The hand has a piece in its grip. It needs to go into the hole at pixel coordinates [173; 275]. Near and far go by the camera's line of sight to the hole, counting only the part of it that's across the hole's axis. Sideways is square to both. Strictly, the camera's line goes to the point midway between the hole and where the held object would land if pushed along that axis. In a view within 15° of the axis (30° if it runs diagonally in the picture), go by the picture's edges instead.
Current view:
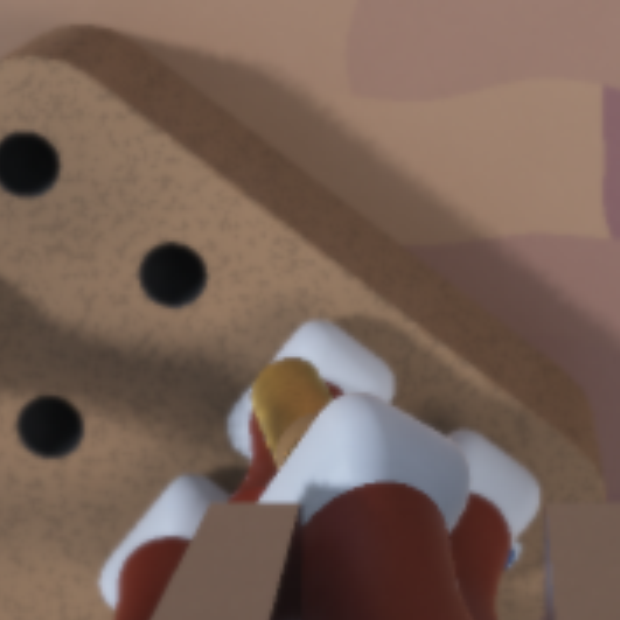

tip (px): [286, 390]
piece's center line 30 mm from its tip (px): [387, 603]
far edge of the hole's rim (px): [160, 303]
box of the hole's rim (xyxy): [141, 244, 205, 306]
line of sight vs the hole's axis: 26°
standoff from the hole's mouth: 3.11 cm
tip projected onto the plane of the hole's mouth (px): [330, 254]
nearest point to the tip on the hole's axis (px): [85, 416]
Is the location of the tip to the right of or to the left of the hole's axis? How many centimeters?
right, 1.49 cm
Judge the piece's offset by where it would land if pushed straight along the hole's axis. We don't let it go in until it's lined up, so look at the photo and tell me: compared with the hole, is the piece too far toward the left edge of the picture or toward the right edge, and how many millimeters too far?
Toward the right edge, 14.9 mm
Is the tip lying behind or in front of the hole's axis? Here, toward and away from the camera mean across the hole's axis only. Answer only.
in front
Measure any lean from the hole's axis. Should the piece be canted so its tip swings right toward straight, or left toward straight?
Right
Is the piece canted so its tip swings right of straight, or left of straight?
Left
